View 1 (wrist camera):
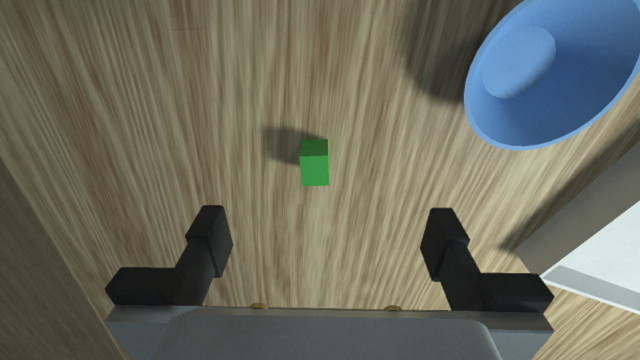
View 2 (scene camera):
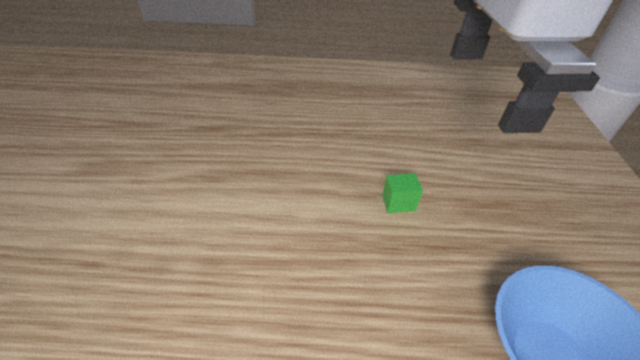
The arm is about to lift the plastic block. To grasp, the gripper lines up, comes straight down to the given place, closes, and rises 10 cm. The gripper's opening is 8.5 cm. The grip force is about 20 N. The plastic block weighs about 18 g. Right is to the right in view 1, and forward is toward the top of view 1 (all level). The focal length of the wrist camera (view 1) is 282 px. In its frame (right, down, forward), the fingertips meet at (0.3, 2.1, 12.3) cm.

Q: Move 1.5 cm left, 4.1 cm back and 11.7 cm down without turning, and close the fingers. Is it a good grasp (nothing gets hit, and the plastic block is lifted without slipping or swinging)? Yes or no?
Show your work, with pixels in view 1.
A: Open fingertips: (259, 168) and (358, 169)
Their height above the table: 2.0 cm
Way in: clear.
The fingers overlap it by 1.0 cm from their tips.
Width at the pads: 2.3 cm
Once gripped, the pads press on it head-on.
Weight: about 18 g
Center of mass: (315, 162), 0.5 cm horizontally from the middle of where it's gripped
The pads can hold that.
Answer: Yes

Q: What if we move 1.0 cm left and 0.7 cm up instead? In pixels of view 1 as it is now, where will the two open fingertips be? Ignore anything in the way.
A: (200, 237) and (404, 240)

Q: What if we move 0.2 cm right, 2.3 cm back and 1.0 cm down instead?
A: (246, 245) and (412, 248)

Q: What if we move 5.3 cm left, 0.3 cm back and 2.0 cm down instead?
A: (138, 202) and (305, 204)

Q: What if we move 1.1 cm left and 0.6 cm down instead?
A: (210, 217) and (396, 219)

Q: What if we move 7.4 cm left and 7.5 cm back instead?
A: (127, 318) and (271, 321)

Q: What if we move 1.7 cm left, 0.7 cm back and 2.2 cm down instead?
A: (211, 205) and (375, 207)

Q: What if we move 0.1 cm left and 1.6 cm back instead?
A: (232, 252) and (414, 254)

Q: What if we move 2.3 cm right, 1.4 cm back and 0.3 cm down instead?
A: (284, 245) and (466, 247)
